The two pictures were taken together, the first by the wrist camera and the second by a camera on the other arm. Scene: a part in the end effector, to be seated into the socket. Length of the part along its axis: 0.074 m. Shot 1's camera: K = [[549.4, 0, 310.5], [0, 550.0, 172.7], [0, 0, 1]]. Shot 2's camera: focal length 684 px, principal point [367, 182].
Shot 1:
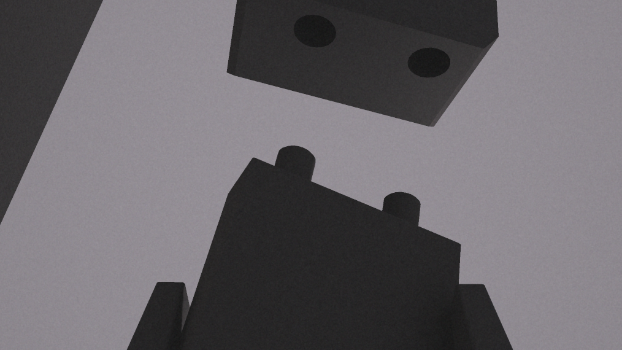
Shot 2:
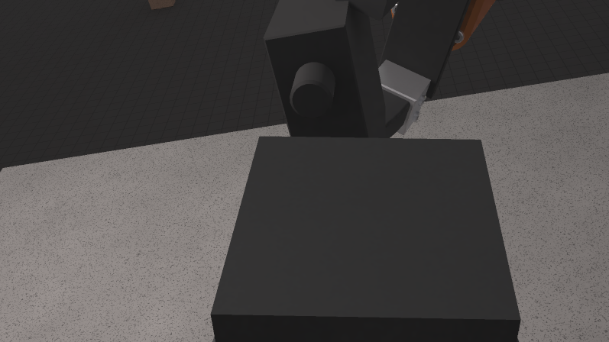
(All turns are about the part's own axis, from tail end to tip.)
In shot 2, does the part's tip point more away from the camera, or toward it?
Toward

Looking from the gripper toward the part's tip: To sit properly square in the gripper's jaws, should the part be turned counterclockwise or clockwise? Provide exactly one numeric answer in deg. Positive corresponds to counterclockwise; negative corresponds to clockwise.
25
